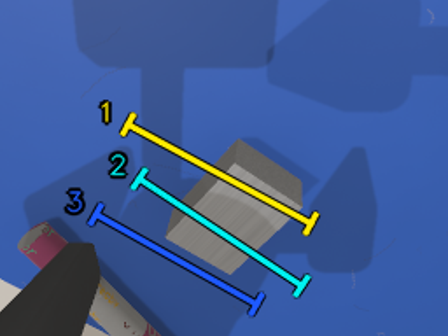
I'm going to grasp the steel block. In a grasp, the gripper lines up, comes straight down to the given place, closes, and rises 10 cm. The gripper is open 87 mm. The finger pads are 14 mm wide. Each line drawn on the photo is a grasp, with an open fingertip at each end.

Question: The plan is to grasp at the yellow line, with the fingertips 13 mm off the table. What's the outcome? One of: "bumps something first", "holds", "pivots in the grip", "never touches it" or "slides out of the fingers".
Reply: holds
